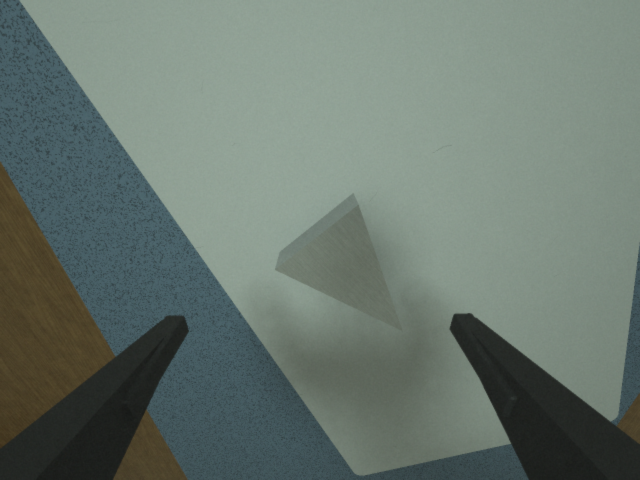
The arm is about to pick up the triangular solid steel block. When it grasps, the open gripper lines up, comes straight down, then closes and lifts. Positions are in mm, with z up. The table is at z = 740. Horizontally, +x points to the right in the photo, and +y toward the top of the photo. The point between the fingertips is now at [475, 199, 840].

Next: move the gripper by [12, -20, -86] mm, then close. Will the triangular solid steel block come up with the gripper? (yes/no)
yes
